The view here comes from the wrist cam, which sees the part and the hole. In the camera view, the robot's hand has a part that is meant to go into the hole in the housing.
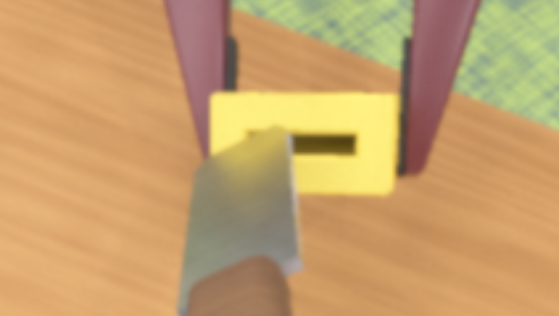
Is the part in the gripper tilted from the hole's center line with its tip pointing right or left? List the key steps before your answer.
Tip at (242,142)
50 mm back along its center line: (240,232)
If it were straight, that would be at (194,156)
The difference has a component of 42.9 px right
At about 5.96 px/mm, that's 42.9 / 5.96 = 7.2 mm
Its rear end leans asin(7.2 / 50) = 8° that way, so its tip points left
Answer: left

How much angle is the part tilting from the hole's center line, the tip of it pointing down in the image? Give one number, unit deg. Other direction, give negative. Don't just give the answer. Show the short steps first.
Tip at (242,142)
50 mm back along its center line: (240,232)
If it were straight, that would be at (194,156)
The difference has a component of 76.1 px down in the image
At about 6.24 px/mm, that's 76.1 / 6.24 = 12.2 mm
Its rear end leans asin(12.2 / 50) = 14° that way, so its tip points up in the image
Answer: -14

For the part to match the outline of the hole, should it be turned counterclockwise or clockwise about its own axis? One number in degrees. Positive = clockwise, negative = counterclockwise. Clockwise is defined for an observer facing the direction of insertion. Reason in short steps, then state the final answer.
Across its tip, its midline runs from (208,159) to (276,126)
Matched to the hole, that would run from (204,143) to (280,142)
So it's rolled about 25° counterclockwise
Answer: 25
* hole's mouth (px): (301,144)
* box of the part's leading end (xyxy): [207, 123, 277, 161]
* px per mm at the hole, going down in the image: 5.1
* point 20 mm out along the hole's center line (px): (289,149)

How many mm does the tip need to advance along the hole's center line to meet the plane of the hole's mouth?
Hard to tell from nearly end-on: roughly 0 to 18 mm. A look from the side would settle it.
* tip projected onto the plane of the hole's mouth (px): (242,142)
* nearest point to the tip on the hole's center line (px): (300,145)
